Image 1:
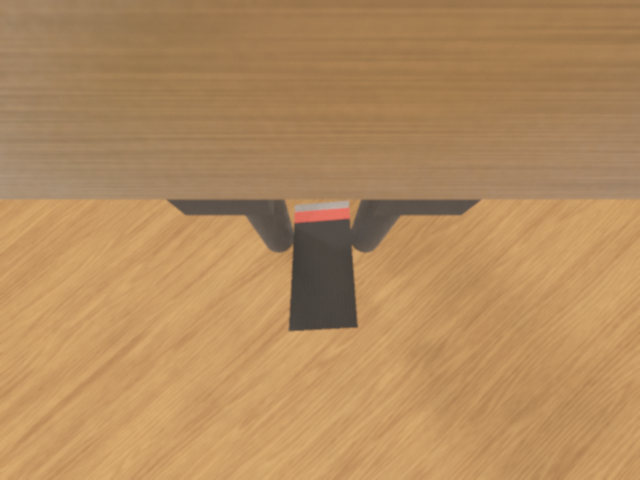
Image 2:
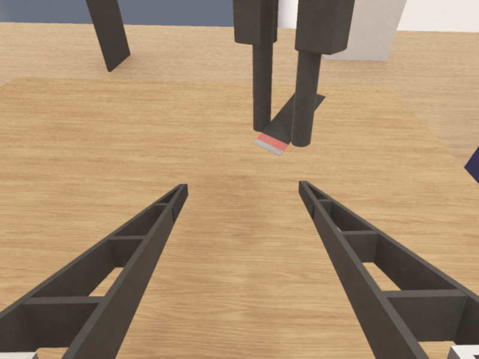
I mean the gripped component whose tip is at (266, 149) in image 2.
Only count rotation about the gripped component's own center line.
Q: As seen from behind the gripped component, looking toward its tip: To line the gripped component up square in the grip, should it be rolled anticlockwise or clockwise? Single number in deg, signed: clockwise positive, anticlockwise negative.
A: 7
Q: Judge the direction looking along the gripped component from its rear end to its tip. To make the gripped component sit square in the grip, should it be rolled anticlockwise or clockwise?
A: Clockwise
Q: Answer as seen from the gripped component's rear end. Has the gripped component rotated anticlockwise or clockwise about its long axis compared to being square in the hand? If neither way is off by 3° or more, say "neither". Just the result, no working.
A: Anticlockwise
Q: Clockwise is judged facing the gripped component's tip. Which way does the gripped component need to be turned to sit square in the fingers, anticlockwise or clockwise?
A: Anticlockwise
